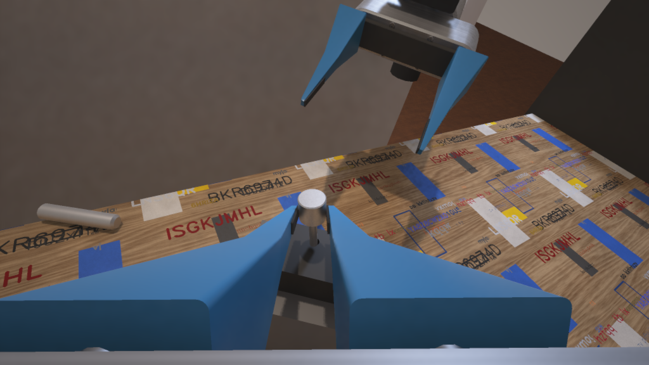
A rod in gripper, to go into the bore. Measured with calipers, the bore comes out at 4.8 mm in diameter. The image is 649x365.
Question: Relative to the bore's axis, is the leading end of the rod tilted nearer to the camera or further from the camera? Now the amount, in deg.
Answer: Nearer, 1°
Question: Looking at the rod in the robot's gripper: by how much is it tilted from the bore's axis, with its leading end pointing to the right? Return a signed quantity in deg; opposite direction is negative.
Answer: 11
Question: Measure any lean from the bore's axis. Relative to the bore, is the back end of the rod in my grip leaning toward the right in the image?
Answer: No
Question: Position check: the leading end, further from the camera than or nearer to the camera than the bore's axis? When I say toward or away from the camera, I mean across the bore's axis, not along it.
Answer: Nearer
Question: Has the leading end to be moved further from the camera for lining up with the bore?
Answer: Yes
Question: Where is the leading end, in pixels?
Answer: (313, 243)
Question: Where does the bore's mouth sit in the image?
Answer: (315, 241)
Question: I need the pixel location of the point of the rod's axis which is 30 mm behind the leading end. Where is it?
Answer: (312, 205)
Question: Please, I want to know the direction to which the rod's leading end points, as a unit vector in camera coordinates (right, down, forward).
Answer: [0.00, 0.75, 0.66]
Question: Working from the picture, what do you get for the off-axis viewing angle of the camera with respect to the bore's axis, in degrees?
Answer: 35°
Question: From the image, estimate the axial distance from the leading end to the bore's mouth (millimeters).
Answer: 2.5 mm
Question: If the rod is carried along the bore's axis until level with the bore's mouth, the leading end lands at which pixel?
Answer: (312, 246)
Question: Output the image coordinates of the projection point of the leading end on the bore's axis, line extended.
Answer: (316, 239)
